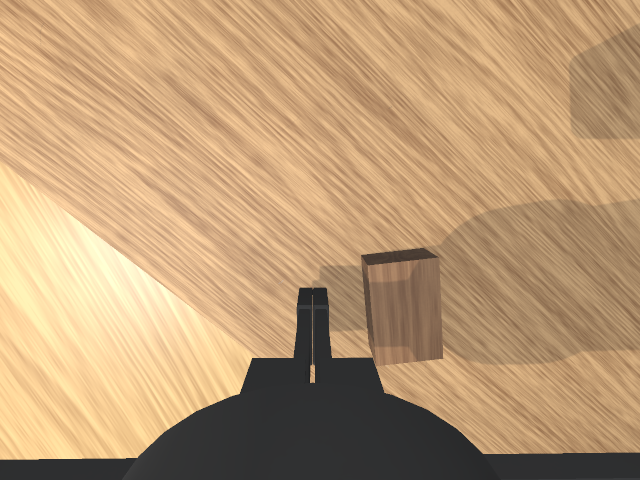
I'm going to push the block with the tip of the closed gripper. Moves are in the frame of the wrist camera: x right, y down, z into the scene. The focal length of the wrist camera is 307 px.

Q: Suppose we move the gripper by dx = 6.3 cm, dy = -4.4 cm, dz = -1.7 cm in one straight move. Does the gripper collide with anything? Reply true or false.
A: true
